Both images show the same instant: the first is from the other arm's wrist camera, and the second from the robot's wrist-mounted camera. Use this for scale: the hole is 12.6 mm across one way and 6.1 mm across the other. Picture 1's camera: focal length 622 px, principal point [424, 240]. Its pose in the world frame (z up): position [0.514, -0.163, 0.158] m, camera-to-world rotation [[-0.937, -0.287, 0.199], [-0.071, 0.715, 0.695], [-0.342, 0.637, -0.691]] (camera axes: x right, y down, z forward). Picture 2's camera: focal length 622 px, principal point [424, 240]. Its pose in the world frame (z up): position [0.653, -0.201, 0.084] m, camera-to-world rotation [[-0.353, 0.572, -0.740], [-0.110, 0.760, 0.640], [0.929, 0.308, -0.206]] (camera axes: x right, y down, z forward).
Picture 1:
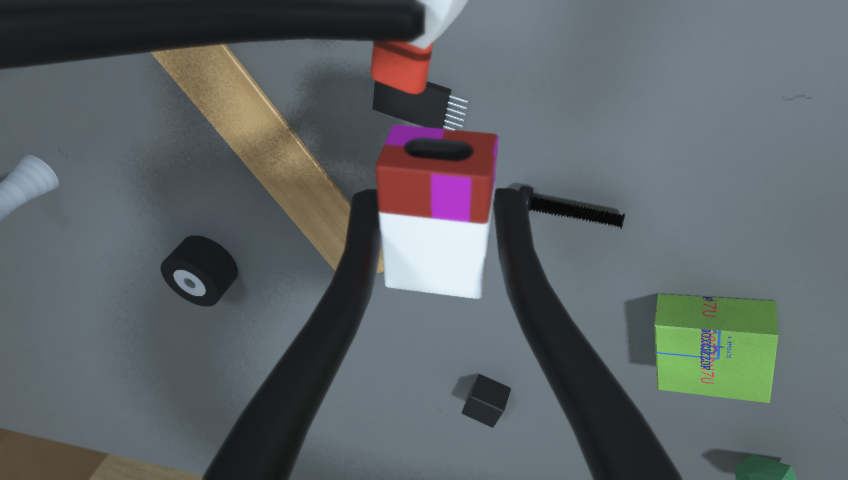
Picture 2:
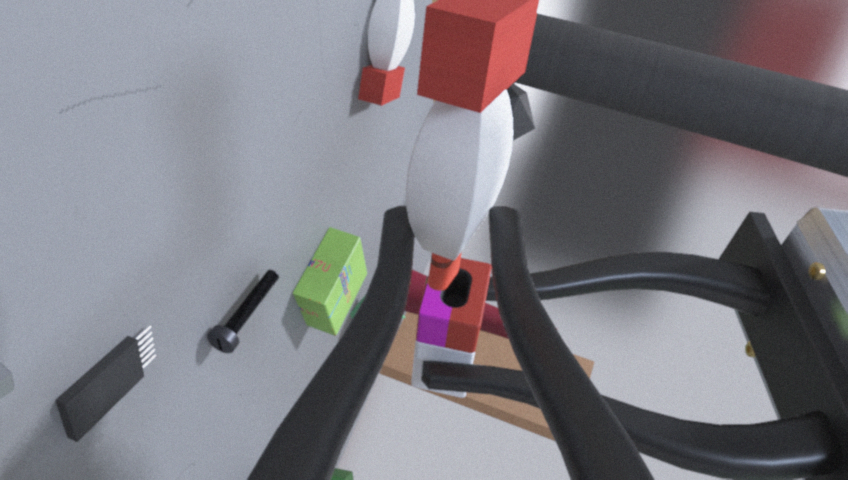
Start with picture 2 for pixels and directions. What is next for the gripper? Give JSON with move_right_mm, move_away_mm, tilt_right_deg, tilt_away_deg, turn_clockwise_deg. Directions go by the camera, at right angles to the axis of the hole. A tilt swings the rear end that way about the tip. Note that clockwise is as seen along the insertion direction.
{"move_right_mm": 3.6, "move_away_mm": 8.1, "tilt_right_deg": -1, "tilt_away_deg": -10, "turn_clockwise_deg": -14}
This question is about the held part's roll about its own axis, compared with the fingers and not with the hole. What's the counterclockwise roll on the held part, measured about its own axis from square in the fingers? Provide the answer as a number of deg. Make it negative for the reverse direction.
-23
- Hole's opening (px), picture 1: [438, 149]
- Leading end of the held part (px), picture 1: [397, 81]
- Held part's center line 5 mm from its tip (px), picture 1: [400, 57]
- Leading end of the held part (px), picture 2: [443, 277]
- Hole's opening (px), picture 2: [456, 287]
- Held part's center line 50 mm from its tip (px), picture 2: [476, 67]
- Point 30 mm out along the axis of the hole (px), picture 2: [470, 198]
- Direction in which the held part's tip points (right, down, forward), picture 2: [-0.11, 0.81, 0.58]
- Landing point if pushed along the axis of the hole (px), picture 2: [438, 309]
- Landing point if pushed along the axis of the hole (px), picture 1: [400, 136]
